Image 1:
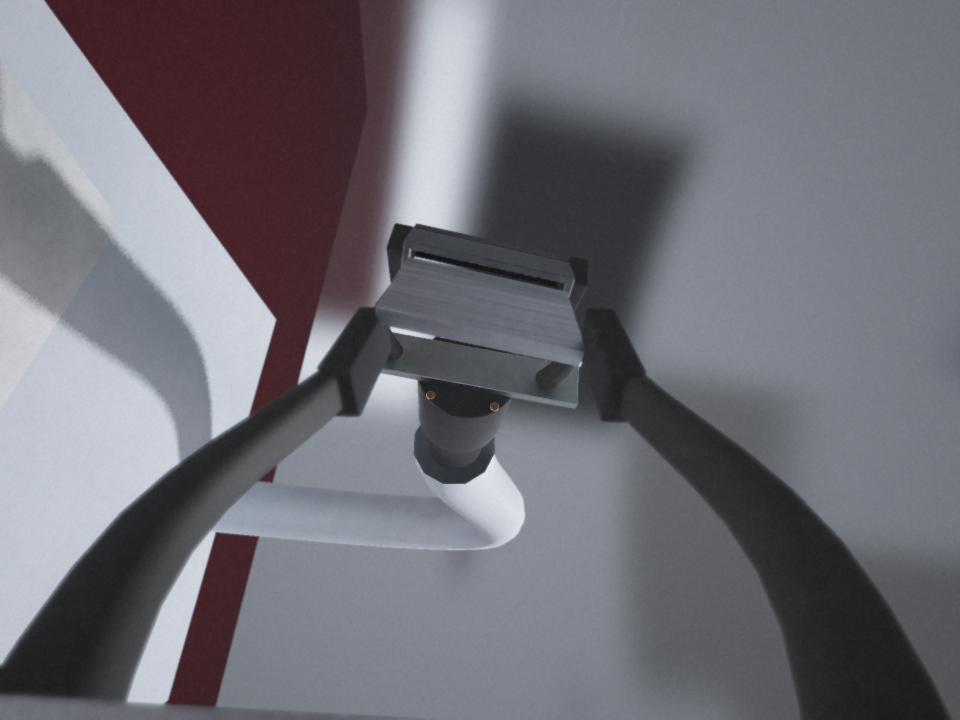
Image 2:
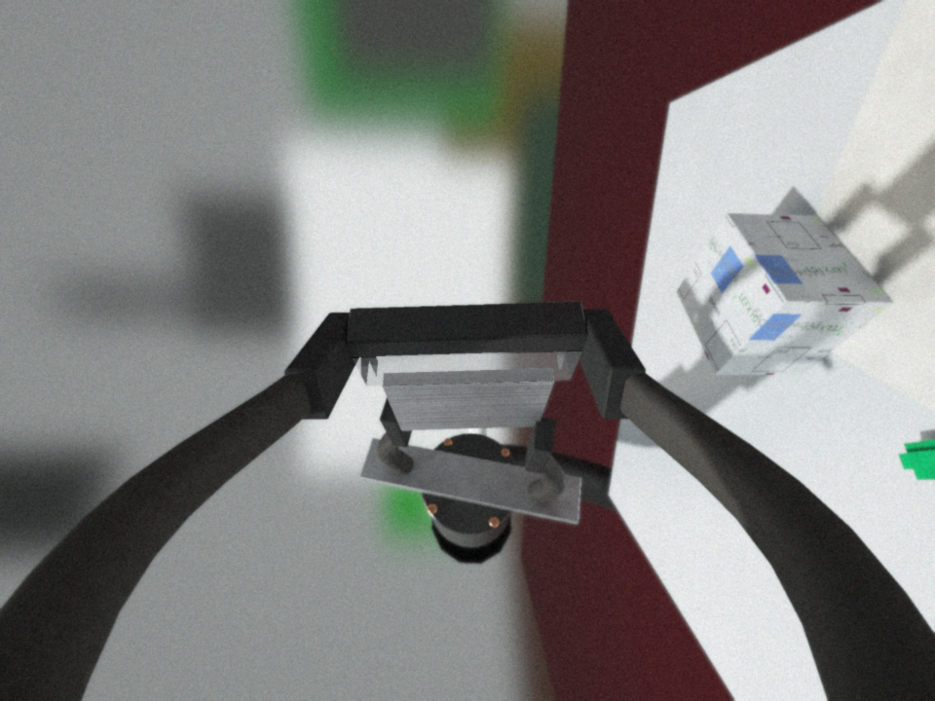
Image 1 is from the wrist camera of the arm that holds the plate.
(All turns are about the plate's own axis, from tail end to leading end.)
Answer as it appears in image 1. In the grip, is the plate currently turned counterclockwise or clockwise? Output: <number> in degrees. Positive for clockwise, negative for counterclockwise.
12.8
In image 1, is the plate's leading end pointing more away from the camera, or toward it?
away
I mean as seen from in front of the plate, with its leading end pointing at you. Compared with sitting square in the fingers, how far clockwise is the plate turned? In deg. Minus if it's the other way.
-12.8
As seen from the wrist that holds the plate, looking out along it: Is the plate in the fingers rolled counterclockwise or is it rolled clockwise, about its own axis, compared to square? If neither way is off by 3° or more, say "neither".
clockwise
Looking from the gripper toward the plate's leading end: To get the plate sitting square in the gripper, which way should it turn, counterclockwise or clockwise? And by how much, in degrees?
counterclockwise, 12.8°
